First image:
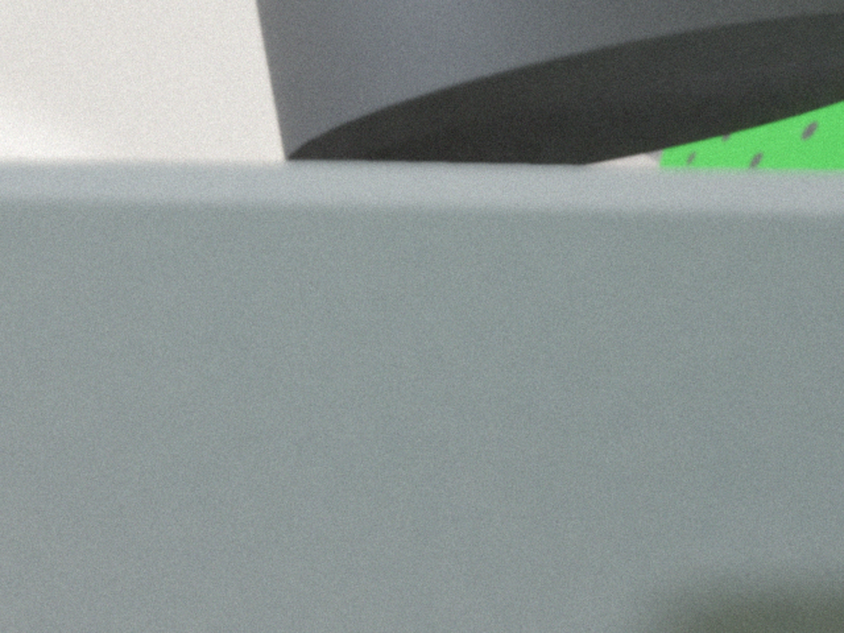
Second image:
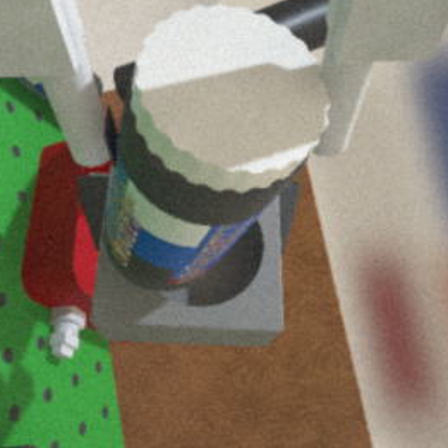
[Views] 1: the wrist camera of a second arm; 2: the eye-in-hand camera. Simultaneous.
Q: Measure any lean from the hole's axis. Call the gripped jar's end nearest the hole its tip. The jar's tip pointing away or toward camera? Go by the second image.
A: away
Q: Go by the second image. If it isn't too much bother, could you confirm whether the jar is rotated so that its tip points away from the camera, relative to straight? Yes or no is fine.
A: Yes
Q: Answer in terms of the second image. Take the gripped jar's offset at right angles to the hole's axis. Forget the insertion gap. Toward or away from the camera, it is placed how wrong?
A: Too far away from the camera
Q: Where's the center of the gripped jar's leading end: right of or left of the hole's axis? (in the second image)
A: Left
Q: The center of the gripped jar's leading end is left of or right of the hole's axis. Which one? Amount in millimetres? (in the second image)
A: 18.6 mm left
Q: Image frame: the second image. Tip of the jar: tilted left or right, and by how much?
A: Left by 10°
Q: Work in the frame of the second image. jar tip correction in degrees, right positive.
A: 10
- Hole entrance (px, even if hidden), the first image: (388, 211)
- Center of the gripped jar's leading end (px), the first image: (574, 147)
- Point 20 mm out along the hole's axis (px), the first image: (390, 5)
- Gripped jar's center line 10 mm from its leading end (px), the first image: (561, 43)
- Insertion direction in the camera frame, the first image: [-0.02, 0.99, 0.14]
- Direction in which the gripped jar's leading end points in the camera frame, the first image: [0.16, 0.98, 0.11]
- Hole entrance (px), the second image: (200, 242)
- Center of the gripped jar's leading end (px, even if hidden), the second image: (162, 234)
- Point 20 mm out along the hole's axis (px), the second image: (202, 227)
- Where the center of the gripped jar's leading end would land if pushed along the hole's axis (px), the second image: (163, 238)
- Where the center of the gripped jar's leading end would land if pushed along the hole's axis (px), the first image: (571, 214)
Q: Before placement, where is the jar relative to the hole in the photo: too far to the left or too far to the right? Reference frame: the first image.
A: It's too far to the right.
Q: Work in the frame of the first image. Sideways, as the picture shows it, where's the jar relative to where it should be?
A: Too far right
